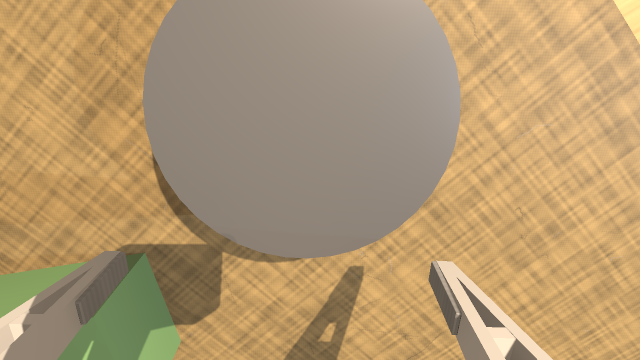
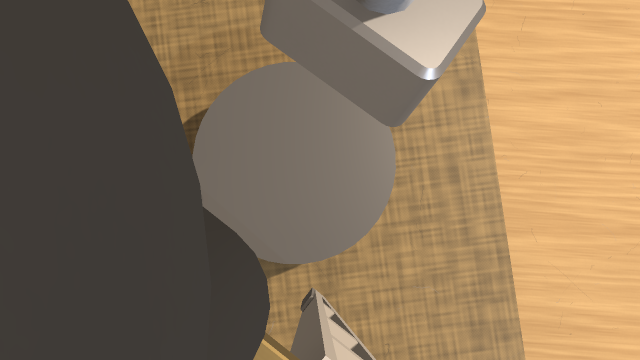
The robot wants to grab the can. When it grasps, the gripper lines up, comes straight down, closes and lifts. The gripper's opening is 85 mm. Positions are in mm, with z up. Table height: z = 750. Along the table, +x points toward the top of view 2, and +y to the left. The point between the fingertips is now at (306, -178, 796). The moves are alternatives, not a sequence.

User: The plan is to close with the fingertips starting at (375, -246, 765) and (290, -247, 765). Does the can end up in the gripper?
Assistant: No

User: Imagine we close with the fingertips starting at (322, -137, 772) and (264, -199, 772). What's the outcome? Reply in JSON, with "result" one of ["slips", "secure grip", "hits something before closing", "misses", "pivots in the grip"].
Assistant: {"result": "misses"}
